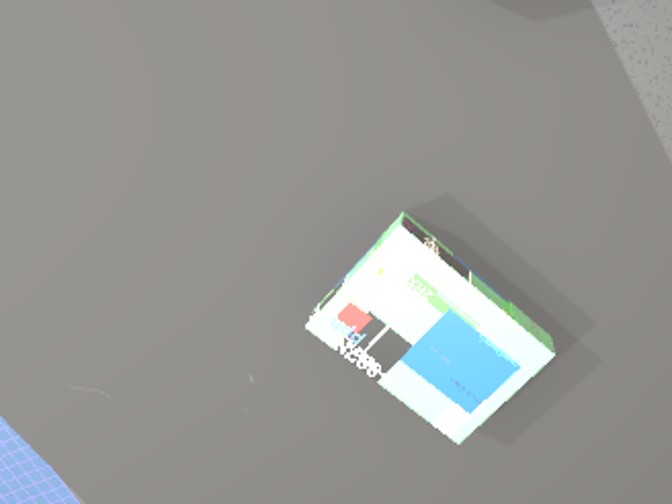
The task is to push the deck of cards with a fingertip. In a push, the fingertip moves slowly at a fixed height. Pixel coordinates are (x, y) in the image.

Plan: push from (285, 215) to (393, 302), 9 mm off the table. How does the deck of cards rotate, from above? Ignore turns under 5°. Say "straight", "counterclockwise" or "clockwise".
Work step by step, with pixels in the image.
In the image, it goes mostly right.
The center of mass is at (432, 332).
The push's line passes through the center of mass.
Pushing right, through the center of mass, slides it with almost no turn.
Answer: straight
